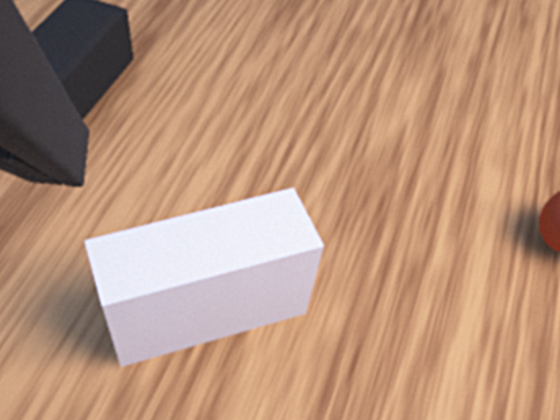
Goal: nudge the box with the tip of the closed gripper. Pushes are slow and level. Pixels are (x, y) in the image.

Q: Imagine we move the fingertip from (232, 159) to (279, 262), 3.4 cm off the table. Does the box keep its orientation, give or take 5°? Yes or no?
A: No
